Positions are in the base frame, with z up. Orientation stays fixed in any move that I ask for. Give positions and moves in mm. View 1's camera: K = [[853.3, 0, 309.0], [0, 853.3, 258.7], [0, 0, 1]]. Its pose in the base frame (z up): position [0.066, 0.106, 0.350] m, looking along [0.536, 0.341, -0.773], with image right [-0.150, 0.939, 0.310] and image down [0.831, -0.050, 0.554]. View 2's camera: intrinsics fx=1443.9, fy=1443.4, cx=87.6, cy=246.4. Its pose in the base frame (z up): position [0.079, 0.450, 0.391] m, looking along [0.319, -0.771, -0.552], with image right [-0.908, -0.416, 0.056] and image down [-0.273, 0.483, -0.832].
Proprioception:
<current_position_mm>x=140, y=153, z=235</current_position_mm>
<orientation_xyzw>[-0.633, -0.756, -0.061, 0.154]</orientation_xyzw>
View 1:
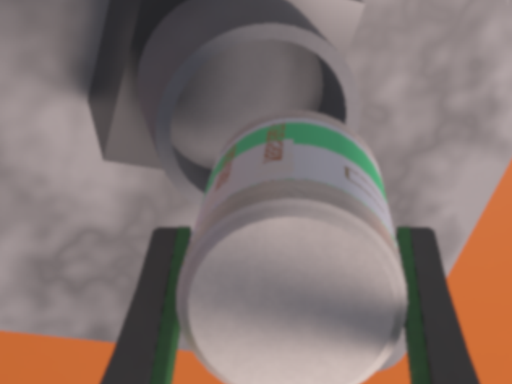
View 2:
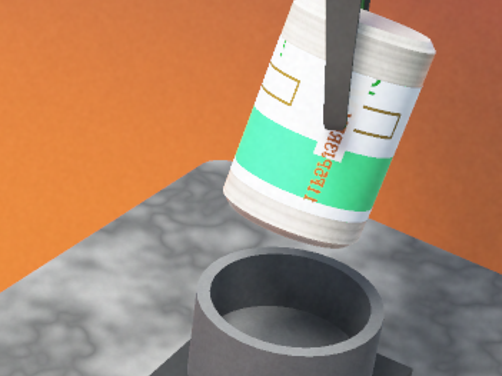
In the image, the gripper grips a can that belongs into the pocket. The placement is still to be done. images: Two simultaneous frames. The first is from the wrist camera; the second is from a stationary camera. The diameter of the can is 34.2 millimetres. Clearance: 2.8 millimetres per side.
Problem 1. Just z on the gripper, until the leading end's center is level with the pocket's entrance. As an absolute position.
x=140, y=153, z=212

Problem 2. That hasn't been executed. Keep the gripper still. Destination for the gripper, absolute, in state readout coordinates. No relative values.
x=140, y=153, z=235
